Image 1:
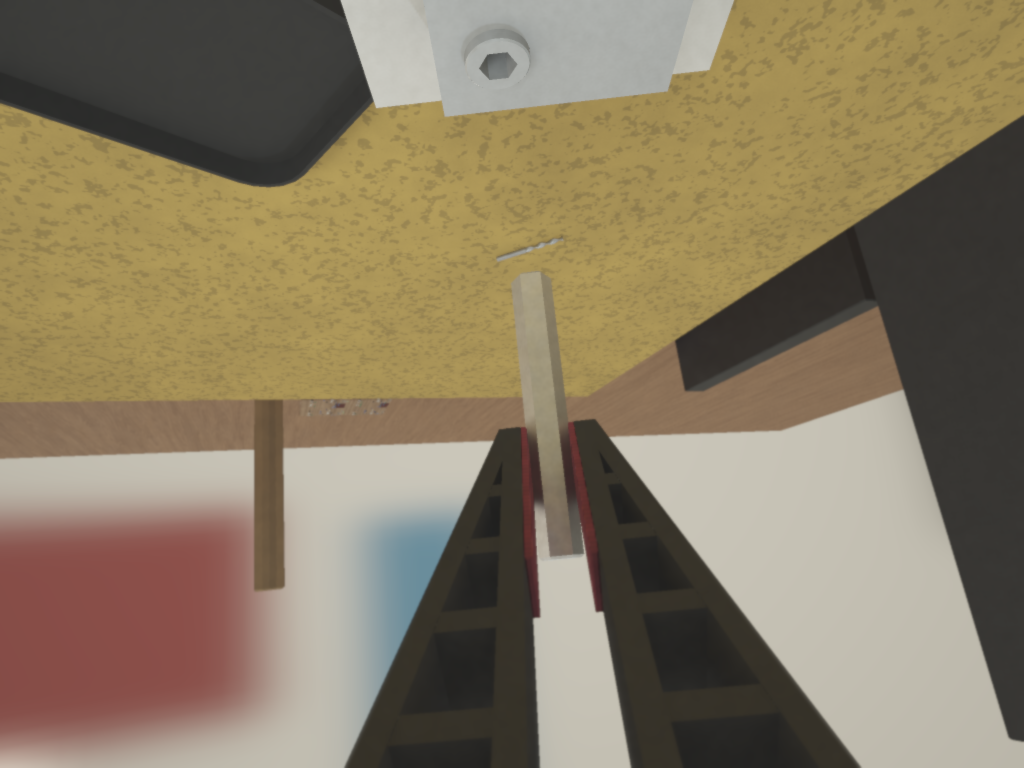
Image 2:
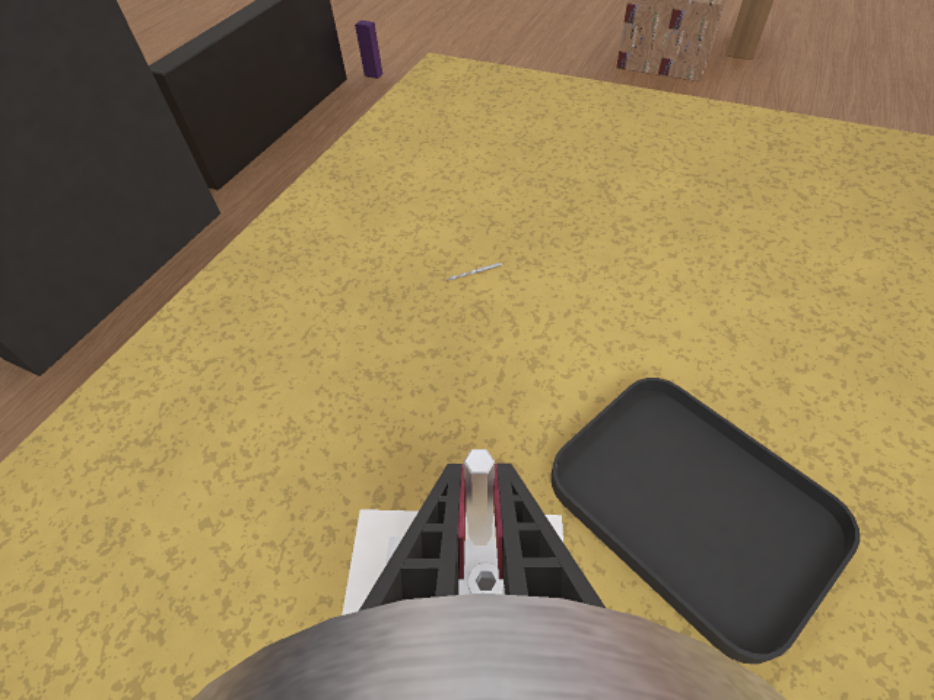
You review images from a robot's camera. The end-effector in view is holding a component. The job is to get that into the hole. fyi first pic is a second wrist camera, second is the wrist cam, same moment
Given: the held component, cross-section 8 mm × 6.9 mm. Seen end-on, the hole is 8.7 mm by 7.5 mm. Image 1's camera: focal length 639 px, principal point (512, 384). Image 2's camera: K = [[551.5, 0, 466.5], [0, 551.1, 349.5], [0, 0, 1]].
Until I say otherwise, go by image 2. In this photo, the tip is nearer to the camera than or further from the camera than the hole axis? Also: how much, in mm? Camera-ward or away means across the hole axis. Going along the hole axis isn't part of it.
0 mm
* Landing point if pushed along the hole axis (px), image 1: (502, 65)
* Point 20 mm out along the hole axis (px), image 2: (484, 565)
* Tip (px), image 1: (530, 278)
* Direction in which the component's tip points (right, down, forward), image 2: [0.02, 0.61, 0.79]
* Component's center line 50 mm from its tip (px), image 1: (559, 534)
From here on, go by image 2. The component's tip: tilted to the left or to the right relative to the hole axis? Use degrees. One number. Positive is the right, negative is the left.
-1
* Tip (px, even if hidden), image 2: (480, 535)
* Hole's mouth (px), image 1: (498, 66)
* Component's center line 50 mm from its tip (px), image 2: (479, 468)
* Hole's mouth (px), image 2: (485, 580)
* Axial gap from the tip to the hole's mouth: 53 mm
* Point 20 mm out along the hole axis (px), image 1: (508, 141)
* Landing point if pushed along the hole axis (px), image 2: (483, 580)
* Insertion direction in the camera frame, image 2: [0.04, 0.61, 0.79]
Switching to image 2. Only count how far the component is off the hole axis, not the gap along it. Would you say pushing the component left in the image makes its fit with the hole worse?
Yes
